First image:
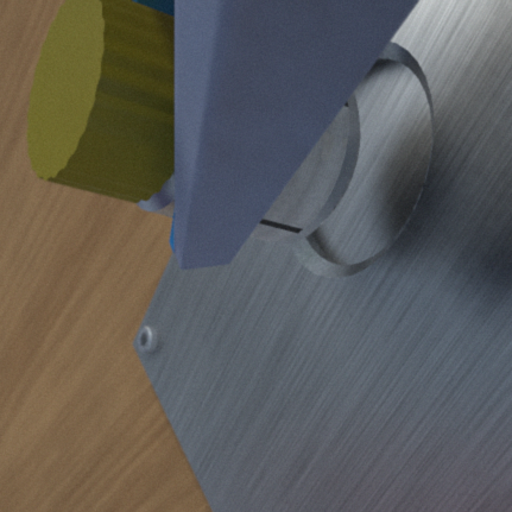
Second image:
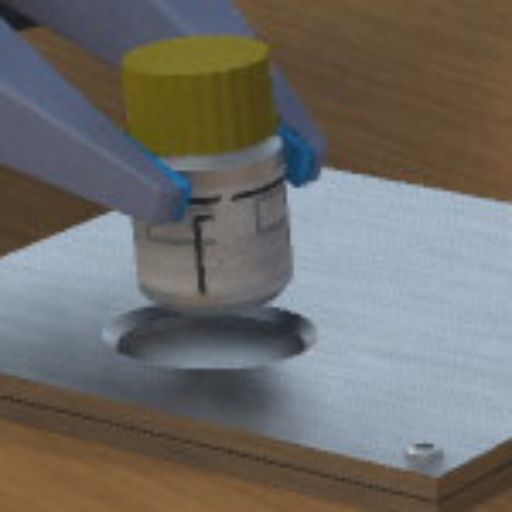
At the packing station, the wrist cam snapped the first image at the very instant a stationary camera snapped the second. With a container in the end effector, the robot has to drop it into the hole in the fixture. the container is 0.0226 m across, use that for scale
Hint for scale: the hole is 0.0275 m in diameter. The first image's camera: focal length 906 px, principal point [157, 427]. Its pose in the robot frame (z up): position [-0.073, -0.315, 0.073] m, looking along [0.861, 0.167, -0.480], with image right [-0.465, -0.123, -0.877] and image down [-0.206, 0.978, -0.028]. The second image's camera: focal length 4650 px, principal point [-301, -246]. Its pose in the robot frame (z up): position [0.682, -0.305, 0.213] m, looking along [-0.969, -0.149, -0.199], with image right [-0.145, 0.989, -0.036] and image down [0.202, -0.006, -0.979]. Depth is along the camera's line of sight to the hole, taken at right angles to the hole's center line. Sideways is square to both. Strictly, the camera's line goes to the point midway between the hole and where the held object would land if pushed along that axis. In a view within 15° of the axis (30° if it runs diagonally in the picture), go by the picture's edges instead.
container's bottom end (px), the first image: [312, 161]
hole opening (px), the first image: [347, 162]
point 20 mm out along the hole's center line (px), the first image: [224, 135]
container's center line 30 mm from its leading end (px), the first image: [111, 99]
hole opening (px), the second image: [210, 333]
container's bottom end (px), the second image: [216, 293]
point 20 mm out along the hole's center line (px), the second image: [208, 202]
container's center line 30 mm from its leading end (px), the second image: [199, 96]
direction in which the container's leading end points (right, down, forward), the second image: [0.11, 0.98, 0.19]
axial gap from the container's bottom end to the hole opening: 6.1 mm
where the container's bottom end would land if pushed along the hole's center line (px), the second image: [217, 333]
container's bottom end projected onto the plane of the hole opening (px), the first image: [347, 169]
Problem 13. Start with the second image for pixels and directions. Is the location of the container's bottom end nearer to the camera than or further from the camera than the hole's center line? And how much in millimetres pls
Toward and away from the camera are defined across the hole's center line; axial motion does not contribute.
further, 0.2 mm
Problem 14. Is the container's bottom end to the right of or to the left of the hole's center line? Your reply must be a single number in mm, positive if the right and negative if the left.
+1.0
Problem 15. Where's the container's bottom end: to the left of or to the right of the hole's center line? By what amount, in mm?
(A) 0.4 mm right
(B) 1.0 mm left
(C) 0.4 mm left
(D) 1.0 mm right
D
